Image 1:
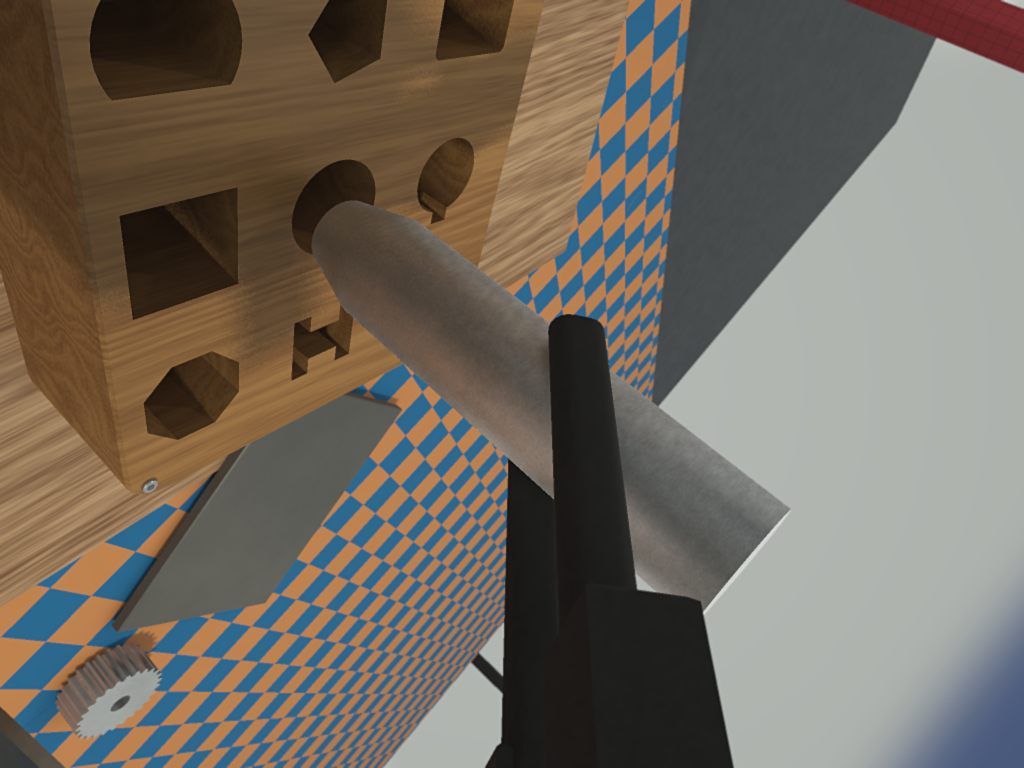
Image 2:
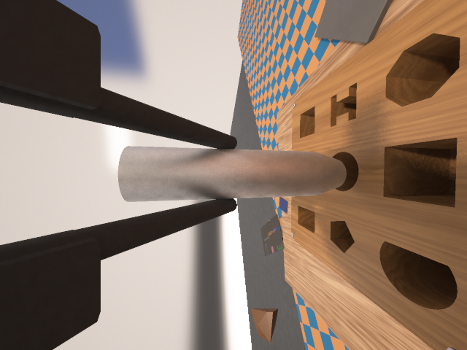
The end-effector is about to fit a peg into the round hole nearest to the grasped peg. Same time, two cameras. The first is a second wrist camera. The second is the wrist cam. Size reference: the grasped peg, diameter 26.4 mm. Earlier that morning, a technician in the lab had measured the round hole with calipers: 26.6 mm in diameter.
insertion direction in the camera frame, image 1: [-0.74, -0.56, 0.37]
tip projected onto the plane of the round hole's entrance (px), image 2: [350, 173]
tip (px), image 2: [334, 173]
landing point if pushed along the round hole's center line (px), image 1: [312, 211]
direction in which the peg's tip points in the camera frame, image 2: [0.98, 0.00, 0.22]
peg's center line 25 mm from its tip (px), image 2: [298, 173]
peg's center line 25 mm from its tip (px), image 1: [410, 290]

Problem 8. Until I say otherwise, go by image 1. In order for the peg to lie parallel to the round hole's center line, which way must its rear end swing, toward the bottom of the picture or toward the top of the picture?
up

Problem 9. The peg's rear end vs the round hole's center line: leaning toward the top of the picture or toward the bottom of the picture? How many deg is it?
2° down
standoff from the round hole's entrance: 11.3 mm
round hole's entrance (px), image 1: [335, 208]
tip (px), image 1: [343, 234]

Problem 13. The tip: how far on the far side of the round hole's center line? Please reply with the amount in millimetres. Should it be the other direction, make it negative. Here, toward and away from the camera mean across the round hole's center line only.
-6.2

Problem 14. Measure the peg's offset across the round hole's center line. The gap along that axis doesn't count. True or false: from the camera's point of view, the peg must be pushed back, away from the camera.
True

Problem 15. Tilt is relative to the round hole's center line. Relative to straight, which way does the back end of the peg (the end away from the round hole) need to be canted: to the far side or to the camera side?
Far side

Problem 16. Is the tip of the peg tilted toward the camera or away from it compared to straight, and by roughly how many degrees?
Away from the camera, 3°
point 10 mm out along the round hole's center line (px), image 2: [328, 171]
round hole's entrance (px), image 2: [341, 171]
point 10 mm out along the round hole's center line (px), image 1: [361, 228]
